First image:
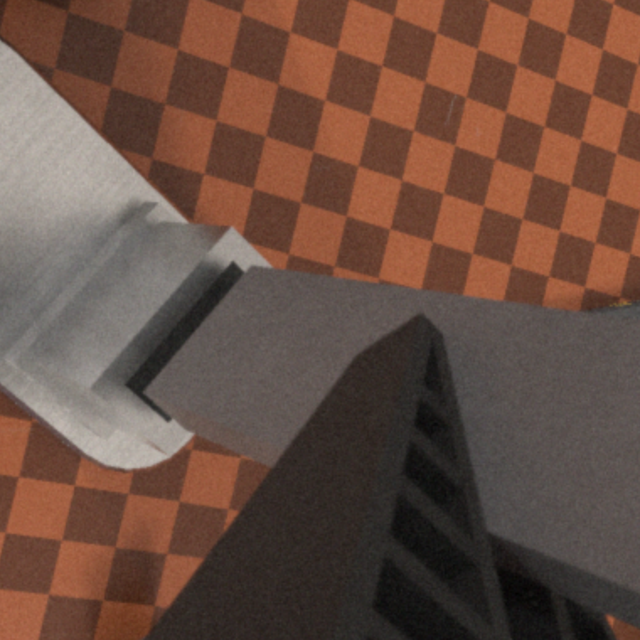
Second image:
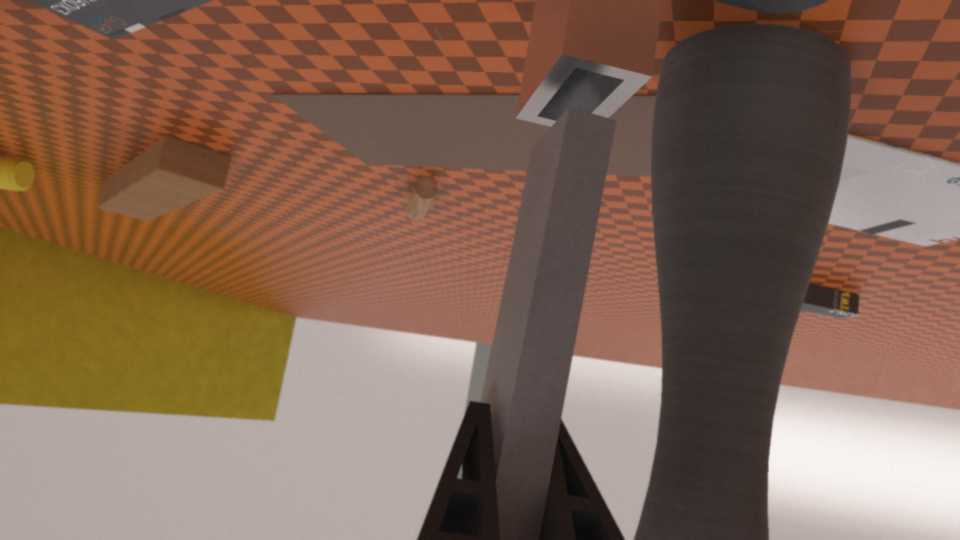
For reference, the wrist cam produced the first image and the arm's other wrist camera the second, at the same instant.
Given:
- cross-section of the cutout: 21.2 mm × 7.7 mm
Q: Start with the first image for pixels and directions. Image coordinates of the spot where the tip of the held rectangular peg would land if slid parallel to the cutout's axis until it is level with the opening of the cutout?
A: (201, 342)
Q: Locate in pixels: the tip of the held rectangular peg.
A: (218, 347)
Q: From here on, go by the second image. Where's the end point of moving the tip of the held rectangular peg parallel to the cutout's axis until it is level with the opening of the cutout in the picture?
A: (576, 99)
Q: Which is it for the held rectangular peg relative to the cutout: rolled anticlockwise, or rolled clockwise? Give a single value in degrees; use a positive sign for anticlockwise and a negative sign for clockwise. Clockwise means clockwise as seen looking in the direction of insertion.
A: 0
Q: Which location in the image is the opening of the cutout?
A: (577, 99)
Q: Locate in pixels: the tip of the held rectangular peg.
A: (571, 134)
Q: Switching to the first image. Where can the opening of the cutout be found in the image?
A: (200, 341)
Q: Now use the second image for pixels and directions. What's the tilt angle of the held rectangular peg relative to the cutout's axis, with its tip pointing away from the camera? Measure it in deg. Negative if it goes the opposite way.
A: -1
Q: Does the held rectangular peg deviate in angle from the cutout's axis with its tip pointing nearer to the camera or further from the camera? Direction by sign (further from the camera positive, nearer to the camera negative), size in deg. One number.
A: -1
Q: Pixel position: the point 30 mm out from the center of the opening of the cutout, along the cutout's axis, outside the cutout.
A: (550, 279)
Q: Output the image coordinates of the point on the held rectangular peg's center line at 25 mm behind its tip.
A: (541, 285)
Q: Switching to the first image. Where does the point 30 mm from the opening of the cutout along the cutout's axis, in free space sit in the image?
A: (296, 369)
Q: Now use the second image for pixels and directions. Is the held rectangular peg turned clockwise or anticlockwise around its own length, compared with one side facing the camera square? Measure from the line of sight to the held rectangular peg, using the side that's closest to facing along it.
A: Clockwise
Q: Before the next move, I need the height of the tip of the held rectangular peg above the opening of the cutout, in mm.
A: 6.1
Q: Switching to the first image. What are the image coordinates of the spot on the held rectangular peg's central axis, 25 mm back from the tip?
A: (310, 372)
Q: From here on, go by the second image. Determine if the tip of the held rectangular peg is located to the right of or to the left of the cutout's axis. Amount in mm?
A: 0.1 mm left
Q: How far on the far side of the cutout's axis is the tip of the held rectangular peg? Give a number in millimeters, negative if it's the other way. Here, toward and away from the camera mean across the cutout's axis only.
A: 0.0
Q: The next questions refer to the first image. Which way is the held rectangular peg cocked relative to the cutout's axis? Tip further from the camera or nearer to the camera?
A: Nearer
